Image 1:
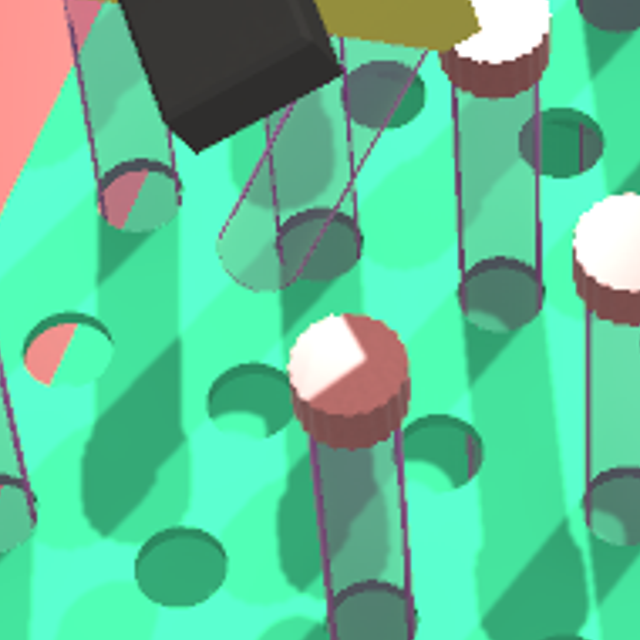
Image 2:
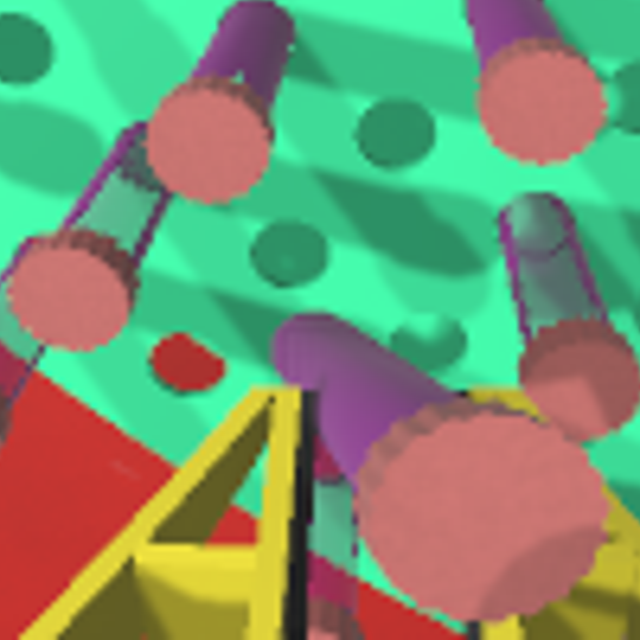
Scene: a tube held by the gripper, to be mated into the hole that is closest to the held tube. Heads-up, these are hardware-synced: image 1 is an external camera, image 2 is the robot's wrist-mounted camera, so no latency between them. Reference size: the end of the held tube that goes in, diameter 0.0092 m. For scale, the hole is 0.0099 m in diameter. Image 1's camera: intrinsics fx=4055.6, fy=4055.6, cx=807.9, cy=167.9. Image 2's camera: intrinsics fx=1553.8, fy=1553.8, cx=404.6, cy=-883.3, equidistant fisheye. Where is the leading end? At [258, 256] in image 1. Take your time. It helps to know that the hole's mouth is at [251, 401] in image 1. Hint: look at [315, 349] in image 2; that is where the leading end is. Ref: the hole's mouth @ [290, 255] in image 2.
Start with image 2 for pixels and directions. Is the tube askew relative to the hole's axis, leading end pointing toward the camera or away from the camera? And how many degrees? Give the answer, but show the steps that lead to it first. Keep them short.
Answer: Leading end at [315, 349]
50 mm back along its center line: [373, 409]
If it were straight, that would be at [283, 586]
The difference has a component of 171.0 px toward the camera
At about 10.54 px/mm, that's 171.0 / 10.54 = 16.2 mm
Its tail end leans asin(16.2 / 50) = 19° that way, so its leading end points away from the camera
Answer: 19 degrees away
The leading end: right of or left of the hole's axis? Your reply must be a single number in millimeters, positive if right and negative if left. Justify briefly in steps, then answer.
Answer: Leading end at [315, 349], hole at [290, 255]
Gap along the axis ≈ 35.5 mm
Pushed straight in, it lands at [328, 244]
Its miss has a component of 35.8 px right
Scale that way ≈ 8.12 px/mm
Offset = 35.8 / 8.12 = 4.4 mm
Answer: 4.4
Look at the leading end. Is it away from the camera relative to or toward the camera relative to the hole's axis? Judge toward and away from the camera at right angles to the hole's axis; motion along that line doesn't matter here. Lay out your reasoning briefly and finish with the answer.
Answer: Image 2: leading end at [315, 349], hole at [290, 255]
Image 1: leading end at [258, 256], hole at [251, 401]
Let g be the gap along the axis, d the offset away from image 2's camera, and s the offset to the right in image 2
s ≈ 4.4 mm
In image 2 it looks 10.1 mm out along the axis: 0.35 g + 0.94 d - 0.03 s = 10.1
In image 1 it looks 14.5 mm out along the axis: 0.51 g - 0.03 d - 0.86 s = 14.5
Solving: g = 35.7 mm, d = -2.4 mm
Answer: Toward
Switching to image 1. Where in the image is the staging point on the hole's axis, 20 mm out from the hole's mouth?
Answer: [239, 304]
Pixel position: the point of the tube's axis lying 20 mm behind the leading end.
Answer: [314, 156]
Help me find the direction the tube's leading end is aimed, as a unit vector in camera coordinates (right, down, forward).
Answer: [-0.38, 0.51, 0.77]
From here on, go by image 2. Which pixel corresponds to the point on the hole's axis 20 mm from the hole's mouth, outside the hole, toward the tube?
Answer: [279, 311]
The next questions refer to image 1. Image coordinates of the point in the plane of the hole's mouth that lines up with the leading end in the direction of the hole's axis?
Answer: [279, 431]
